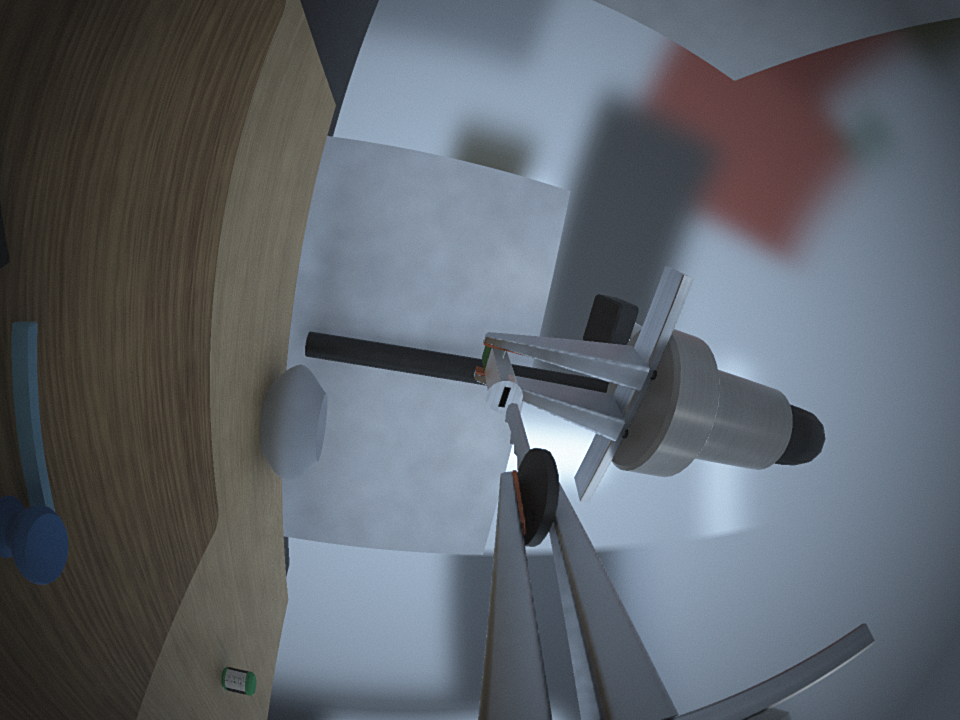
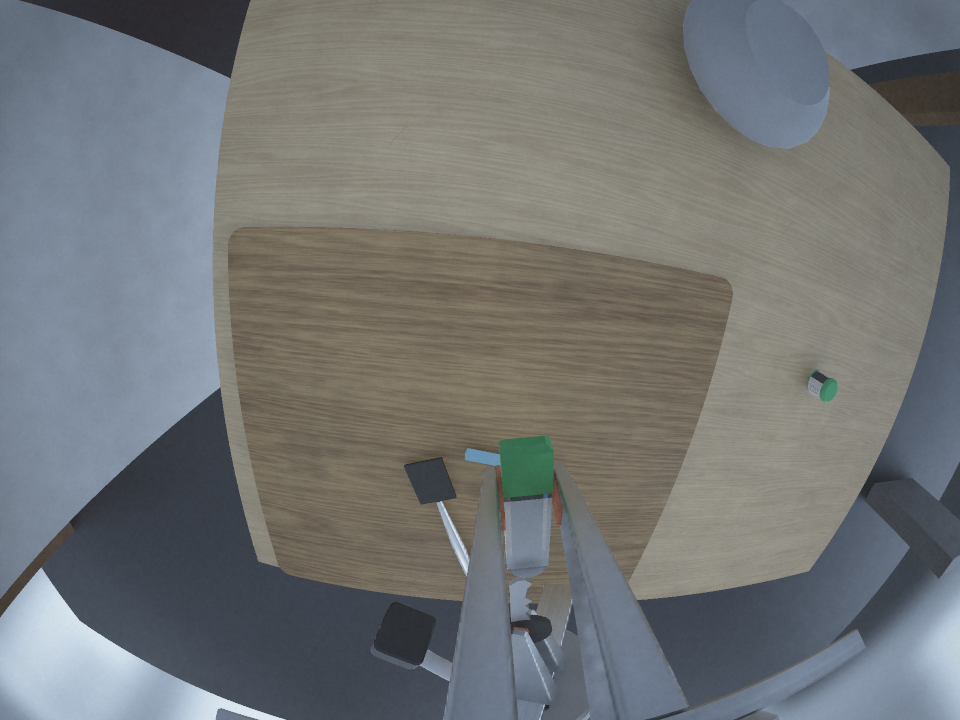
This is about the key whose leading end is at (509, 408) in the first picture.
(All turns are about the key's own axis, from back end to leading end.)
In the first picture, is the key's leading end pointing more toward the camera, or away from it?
away
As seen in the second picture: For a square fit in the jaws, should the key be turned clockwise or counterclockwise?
clockwise
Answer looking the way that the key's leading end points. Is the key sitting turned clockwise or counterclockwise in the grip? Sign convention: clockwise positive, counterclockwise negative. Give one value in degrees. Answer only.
21
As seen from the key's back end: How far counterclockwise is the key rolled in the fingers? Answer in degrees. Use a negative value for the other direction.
-21
